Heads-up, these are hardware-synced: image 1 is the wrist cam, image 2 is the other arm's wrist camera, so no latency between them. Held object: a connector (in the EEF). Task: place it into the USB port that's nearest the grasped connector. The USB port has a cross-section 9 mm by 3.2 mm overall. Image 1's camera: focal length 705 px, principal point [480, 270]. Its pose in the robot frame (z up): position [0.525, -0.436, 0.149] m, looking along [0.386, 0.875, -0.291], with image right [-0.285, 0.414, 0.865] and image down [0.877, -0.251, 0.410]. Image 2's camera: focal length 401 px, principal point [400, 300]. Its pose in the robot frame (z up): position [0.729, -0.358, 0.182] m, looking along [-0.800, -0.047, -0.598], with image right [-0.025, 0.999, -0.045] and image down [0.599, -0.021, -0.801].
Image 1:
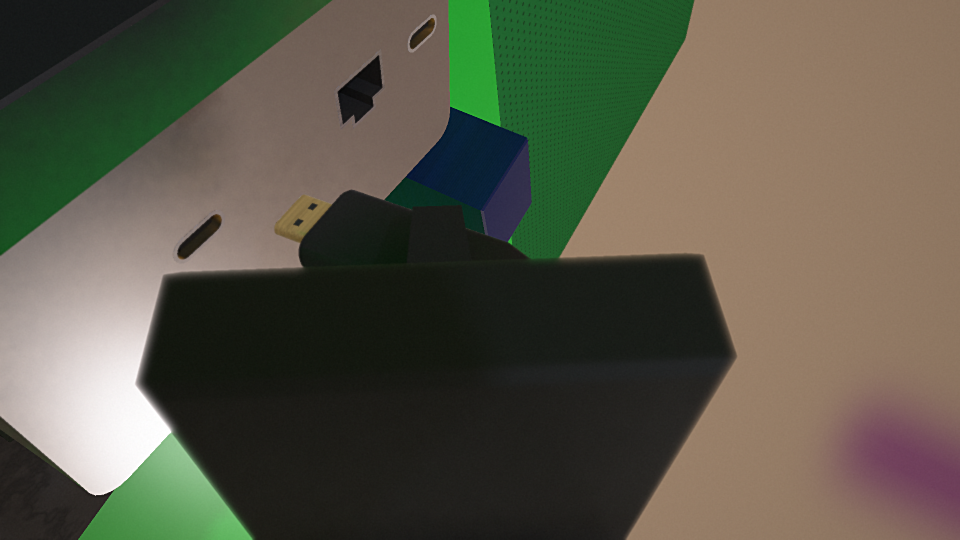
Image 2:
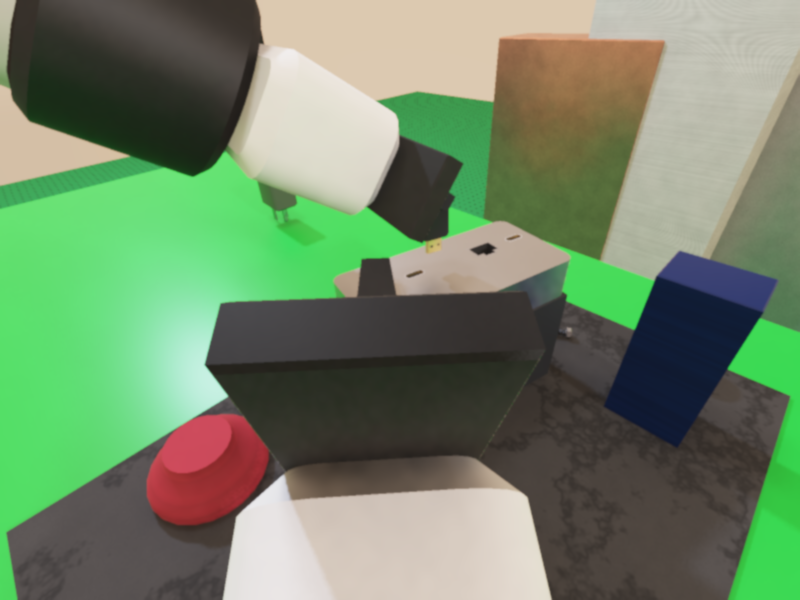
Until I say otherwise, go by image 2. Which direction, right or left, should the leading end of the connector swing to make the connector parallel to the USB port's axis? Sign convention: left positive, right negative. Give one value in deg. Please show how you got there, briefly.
Leading end at [433, 251]
10 mm back along its center line: [433, 230]
If it were straight, that would be at [433, 231]
The difference has a component of 0.1 px left
At about 2.25 px/mm, that's 0.1 / 2.25 = 0.0 mm
Its back end leans asin(0.0 / 10) = 0° that way
So: 0
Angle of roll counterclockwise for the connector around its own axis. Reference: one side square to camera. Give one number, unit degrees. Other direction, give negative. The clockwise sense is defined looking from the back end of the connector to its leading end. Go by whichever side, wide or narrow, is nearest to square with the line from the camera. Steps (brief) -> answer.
Across its leading end, its midline runs from [426, 253] to [440, 249]
Square to the camera, that would run from [424, 251] to [442, 251]
So it's rolled about 35° counterclockwise
So: 35
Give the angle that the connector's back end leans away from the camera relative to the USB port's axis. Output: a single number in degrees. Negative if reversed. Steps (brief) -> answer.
Leading end at [433, 251]
10 mm back along its center line: [433, 230]
If it were straight, that would be at [433, 231]
The difference has a component of 1.0 px away from the camera
At about 1.04 px/mm, that's 1.0 / 1.04 = 1.0 mm
Its back end leans asin(1.0 / 10) = 6° that way, so its leading end points toward the camera
So: 6
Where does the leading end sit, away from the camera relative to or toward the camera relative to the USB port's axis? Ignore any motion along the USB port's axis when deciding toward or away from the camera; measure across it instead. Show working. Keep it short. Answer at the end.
Image 2: leading end at [433, 251], USB port at [414, 274]
Image 1: leading end at [290, 213], USB port at [199, 236]
Let g be the gap along the axis, d the offset away from image 2's camera, and s the offset to the right in image 2
s ≈ 8.8 mm
In image 2 it looks 10.1 mm out along the axis: 0.84 g + 0.55 d - 0.02 s = 10.1
In image 1 it looks -9.5 mm across the axis (down is positive): -0.85 d - 0.52 s = -9.5
Solving: g = 8.4 mm, d = 5.8 mm
So: away
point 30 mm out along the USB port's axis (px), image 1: [363, 323]
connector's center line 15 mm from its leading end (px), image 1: [371, 243]
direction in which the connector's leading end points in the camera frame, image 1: [-0.89, -0.32, 0.33]
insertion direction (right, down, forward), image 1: [-0.86, -0.41, 0.29]
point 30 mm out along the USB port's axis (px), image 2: [413, 213]
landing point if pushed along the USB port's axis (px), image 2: [433, 267]
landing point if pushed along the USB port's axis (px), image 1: [247, 192]
